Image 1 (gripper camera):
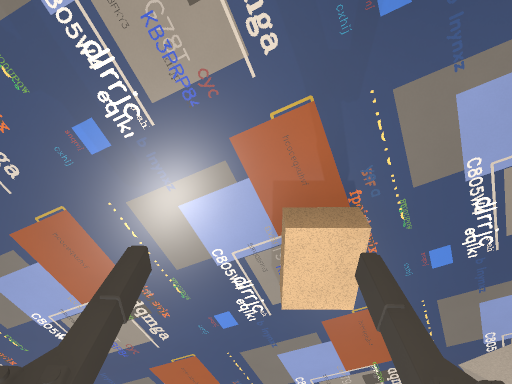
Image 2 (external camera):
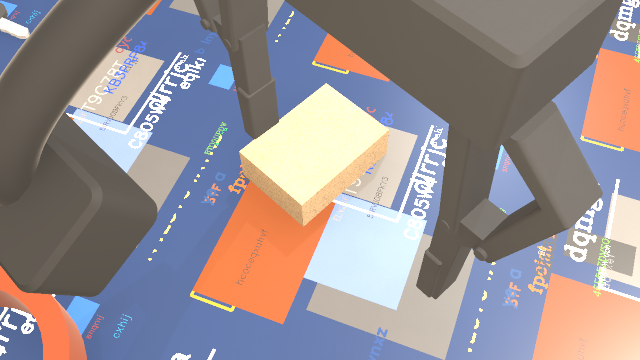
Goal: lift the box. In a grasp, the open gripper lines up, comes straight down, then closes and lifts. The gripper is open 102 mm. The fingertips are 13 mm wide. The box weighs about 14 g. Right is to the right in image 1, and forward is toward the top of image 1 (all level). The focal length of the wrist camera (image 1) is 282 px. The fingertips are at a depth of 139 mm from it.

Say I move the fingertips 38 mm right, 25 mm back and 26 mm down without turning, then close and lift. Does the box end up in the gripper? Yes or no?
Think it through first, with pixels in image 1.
Open fingertips: (233, 262) and (399, 267)
Their height above the table: 10 mm
Way in: clear.
The fingers overlap it by 11 mm from their tips.
Width at the pads: 44 mm
Once gripped, the pads press on it head-on.
Weight: about 14 g
Center of mass: (319, 260), 4 mm horizontally from the middle of where it's gripped
The pads can hold that.
Answer: Yes

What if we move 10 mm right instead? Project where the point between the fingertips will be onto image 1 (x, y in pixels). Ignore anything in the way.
(274, 262)

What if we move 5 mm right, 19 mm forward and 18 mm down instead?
(263, 209)

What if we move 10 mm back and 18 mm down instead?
(254, 253)

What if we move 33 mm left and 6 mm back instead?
(188, 270)

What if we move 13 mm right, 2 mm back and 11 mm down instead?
(278, 250)

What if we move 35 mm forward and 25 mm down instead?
(254, 176)
